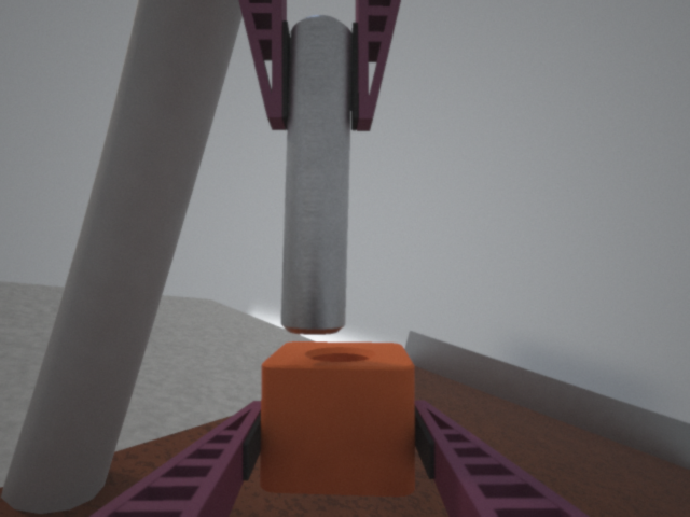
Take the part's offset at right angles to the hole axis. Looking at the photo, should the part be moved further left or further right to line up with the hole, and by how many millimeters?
Further right, 8.6 mm
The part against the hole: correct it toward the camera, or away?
away
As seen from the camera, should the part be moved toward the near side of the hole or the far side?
far
